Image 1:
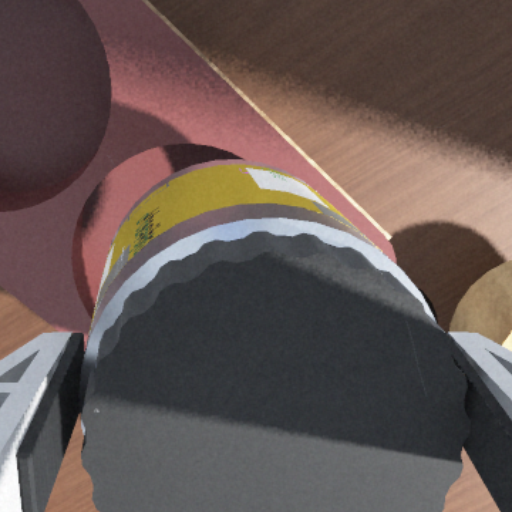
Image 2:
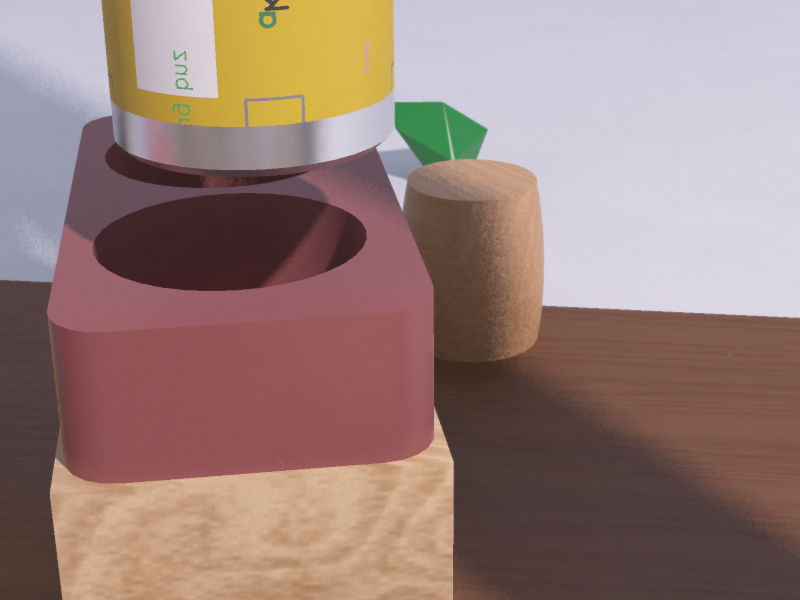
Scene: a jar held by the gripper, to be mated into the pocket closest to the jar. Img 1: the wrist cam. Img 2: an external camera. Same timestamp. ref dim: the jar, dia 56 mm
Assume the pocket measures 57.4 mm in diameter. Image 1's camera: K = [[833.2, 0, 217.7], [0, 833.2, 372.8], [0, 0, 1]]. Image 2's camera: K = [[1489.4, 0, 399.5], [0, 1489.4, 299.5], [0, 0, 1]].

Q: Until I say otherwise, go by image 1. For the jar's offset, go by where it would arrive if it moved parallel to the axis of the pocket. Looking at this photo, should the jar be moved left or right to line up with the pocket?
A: It should be moved left.
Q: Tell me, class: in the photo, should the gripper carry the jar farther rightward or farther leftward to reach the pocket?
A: It should carry it farther leftward.
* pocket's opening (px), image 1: [187, 261]
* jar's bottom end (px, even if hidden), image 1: [229, 285]
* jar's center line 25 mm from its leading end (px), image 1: [240, 319]
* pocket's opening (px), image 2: [230, 237]
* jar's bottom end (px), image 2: [255, 135]
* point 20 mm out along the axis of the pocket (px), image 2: [225, 146]
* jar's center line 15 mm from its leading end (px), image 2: [251, 62]
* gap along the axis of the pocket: 24 mm
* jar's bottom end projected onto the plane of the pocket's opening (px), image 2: [261, 247]
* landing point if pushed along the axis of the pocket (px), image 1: [221, 259]
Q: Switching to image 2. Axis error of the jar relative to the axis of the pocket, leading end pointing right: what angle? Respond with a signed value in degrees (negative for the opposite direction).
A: 0
